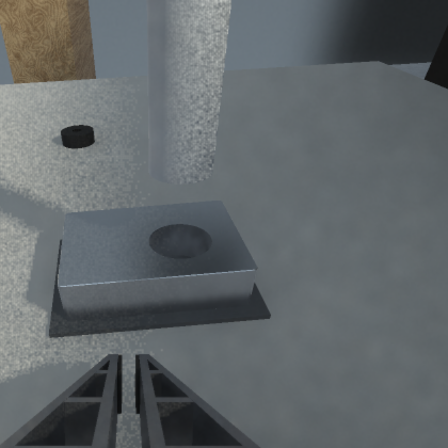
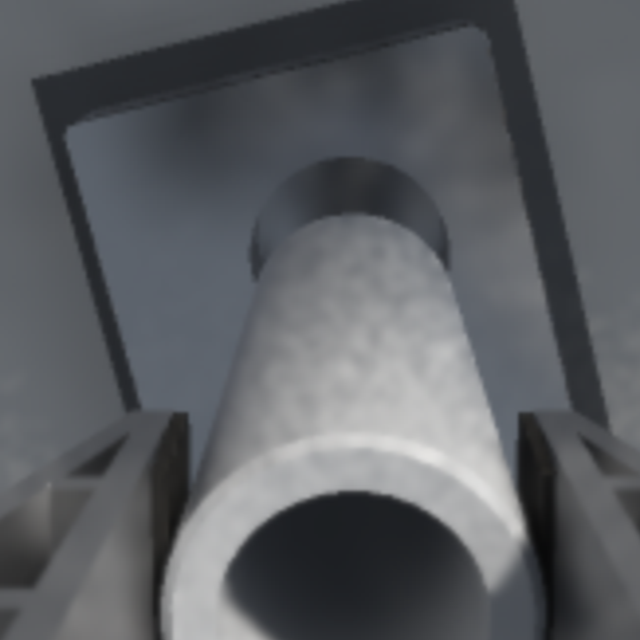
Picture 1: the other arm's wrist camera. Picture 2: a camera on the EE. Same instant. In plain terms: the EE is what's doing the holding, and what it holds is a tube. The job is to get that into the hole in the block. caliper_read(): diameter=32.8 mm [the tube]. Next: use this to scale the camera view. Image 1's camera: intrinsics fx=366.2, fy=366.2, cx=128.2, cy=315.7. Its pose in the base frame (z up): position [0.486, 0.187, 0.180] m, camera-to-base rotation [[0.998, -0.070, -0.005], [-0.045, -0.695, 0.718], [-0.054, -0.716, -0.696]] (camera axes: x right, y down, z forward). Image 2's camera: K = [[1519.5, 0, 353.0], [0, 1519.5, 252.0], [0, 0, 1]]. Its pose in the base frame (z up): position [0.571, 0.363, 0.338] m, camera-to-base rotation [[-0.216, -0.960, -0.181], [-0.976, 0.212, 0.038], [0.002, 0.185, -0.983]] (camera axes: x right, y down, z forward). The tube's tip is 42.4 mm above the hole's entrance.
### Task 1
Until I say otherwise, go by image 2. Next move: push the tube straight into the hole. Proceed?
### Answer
Yes. It's lined up and straight, so push it straight in.

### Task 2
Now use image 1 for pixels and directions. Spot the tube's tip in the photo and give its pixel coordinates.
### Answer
[180, 170]

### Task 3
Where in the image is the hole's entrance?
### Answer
[180, 240]

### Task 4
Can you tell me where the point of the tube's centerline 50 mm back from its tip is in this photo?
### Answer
[186, 52]

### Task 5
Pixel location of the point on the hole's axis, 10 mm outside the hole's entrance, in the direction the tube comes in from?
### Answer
[180, 225]

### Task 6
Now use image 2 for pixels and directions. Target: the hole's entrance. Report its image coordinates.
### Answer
[350, 256]

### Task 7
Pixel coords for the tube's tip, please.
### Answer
[353, 315]

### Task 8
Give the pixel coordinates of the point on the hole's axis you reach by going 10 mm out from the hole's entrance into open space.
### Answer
[349, 266]

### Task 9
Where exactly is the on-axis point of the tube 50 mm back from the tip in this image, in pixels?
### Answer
[353, 401]

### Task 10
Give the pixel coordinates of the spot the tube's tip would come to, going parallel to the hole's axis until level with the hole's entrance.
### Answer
[353, 264]

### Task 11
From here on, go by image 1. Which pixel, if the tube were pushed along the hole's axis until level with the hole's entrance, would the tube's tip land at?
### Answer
[177, 240]
